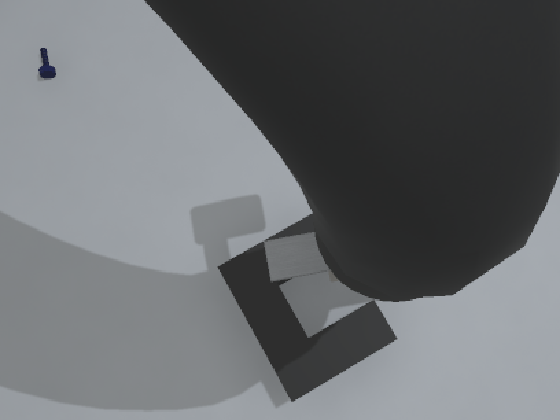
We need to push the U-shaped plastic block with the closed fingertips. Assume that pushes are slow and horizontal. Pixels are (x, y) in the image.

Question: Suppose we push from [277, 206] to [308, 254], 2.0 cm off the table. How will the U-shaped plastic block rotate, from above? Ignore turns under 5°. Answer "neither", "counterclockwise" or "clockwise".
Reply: clockwise
